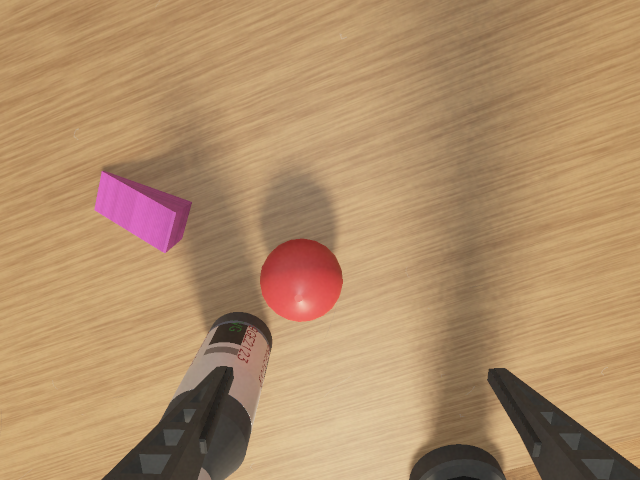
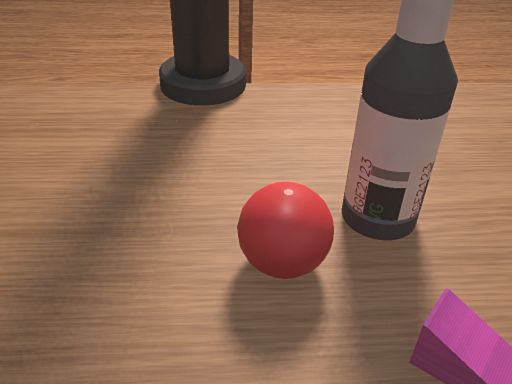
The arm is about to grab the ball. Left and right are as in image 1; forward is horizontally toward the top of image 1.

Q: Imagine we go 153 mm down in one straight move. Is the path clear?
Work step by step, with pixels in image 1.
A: Path of the gripper's tip: (359, 373) to (343, 235)
Height above the table: 187 mm to 34 mm
Nothing is in the way.
Answer: Yes.
